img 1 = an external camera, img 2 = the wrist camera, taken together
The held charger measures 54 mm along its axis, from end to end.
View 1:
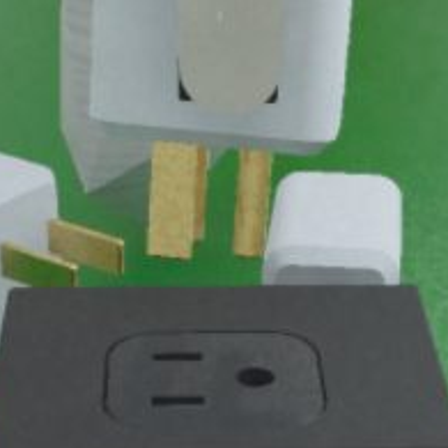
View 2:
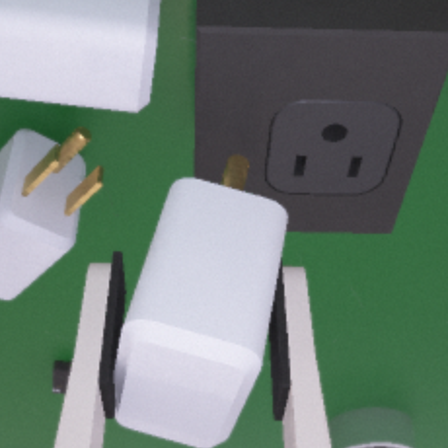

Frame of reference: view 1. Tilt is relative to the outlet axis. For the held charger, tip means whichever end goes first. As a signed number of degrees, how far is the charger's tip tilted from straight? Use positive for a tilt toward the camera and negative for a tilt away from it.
+11°
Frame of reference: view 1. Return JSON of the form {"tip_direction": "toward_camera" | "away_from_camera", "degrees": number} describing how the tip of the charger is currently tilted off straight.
{"tip_direction": "toward_camera", "degrees": 11}
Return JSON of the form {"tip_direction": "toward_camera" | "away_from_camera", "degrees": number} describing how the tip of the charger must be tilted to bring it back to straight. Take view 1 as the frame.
{"tip_direction": "away_from_camera", "degrees": 11}
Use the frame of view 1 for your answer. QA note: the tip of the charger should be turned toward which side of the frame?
Right
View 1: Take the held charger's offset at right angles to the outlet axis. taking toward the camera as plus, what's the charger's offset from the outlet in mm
-22 mm
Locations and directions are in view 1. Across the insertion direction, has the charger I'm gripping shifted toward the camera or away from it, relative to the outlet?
It has shifted away from the camera.
